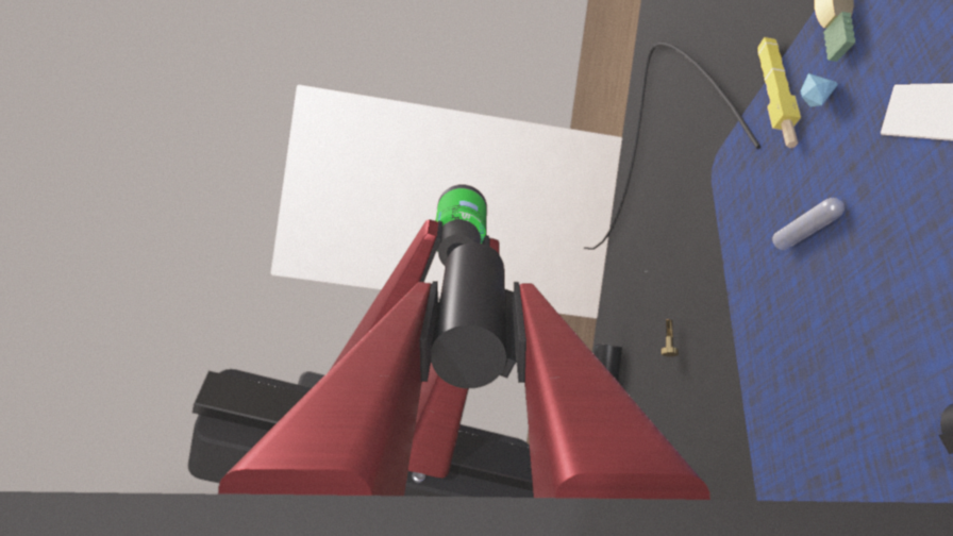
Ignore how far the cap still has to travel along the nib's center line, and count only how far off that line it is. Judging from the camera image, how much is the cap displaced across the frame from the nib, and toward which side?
5.2 mm toward the right
